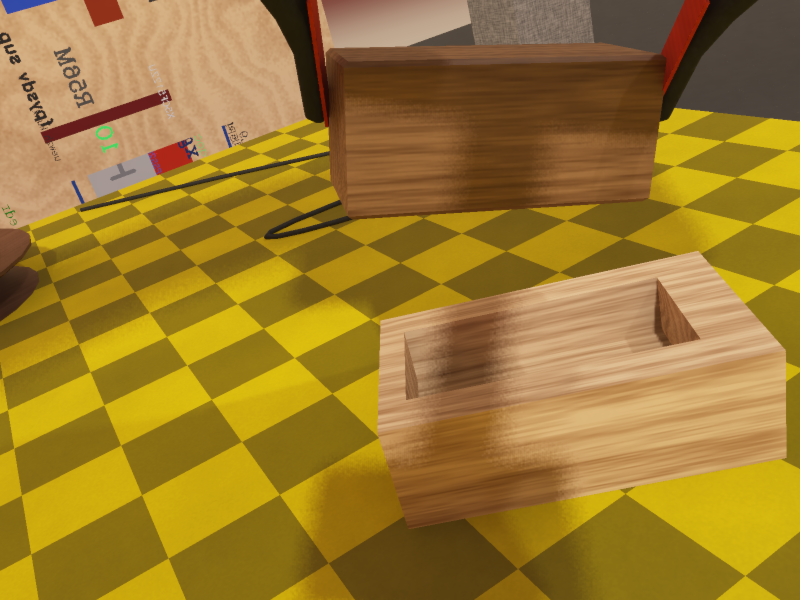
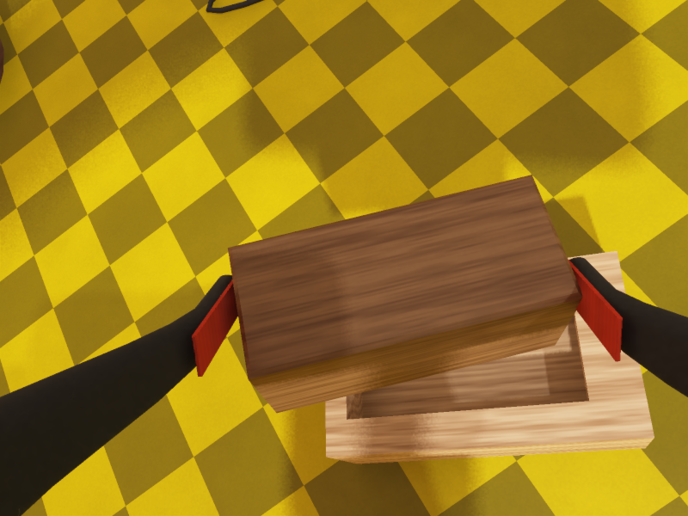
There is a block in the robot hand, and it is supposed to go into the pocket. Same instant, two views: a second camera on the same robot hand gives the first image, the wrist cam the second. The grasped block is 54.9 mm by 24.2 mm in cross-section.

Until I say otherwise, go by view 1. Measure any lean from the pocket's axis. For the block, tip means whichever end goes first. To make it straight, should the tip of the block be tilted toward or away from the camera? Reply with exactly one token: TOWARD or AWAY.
AWAY
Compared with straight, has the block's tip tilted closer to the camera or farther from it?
Closer to the camera.
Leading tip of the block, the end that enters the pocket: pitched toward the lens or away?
Toward the lens
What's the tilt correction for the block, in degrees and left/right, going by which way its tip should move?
14° right
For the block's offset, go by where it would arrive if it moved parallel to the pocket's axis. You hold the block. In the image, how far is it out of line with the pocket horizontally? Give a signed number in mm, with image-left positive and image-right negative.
+5.3 mm
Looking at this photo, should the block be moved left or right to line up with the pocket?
It should be moved right.
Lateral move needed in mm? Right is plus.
5.3 mm
